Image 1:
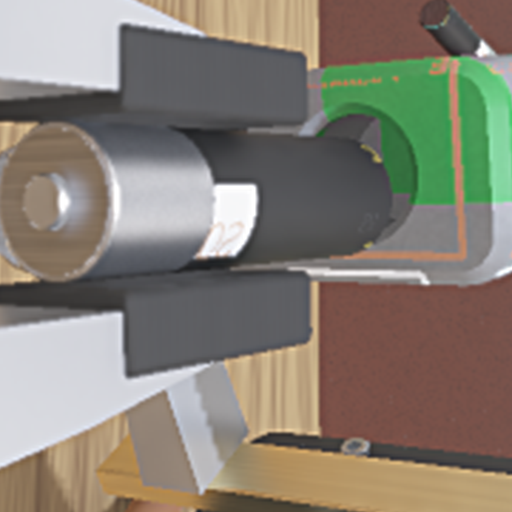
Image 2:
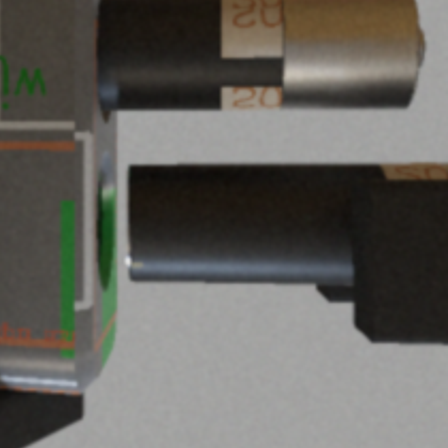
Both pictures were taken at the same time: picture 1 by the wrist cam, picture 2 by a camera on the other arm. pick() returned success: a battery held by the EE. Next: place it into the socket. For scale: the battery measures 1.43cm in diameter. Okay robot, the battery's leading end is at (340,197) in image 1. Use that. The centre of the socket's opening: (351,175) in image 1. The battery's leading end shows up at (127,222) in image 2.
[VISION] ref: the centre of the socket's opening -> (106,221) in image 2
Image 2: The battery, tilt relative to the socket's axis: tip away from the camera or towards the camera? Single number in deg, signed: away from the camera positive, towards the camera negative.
-5.3
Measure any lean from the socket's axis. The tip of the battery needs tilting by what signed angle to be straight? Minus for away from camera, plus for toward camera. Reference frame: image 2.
-5.3°
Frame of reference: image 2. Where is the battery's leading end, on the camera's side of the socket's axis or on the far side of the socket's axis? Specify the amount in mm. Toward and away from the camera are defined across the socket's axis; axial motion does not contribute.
2 mm to the camera's side
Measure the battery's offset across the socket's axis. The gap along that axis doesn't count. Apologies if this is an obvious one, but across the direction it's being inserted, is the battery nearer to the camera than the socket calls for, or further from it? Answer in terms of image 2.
nearer
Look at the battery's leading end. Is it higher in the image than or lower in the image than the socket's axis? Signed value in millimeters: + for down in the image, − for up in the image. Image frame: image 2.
0
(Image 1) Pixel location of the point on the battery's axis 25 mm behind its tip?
(219,199)
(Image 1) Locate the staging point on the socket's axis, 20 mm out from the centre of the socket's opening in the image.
(263,191)
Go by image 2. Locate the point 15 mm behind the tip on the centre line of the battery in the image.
(254,223)
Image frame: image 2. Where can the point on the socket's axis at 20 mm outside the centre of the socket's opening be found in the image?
(272,225)
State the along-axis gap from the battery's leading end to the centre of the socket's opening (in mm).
3
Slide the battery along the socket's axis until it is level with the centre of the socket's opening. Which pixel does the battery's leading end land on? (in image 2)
(103,221)
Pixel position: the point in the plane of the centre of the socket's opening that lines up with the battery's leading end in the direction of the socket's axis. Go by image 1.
(351,194)
